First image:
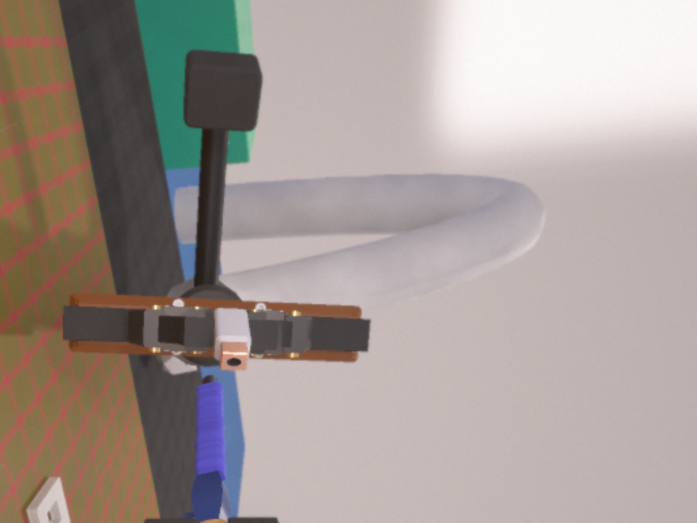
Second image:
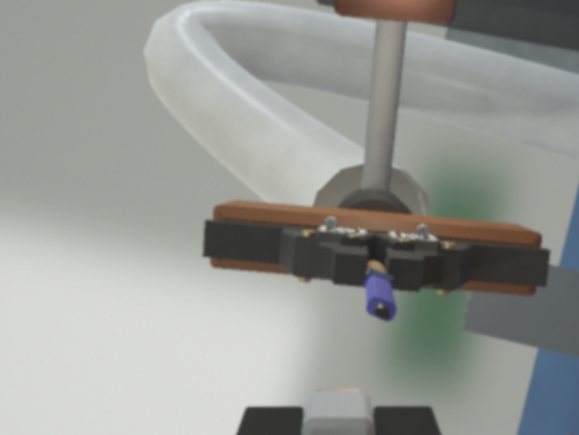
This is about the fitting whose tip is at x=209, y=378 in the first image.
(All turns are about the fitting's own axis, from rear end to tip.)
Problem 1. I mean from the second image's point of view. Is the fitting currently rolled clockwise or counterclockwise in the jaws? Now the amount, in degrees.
17° clockwise
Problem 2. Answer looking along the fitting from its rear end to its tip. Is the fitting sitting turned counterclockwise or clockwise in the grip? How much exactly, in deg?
17° counterclockwise
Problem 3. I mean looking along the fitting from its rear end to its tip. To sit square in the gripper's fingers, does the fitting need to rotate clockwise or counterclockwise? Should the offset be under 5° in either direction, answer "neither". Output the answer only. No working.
clockwise
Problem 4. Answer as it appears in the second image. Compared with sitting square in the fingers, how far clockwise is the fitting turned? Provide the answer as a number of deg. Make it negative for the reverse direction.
17
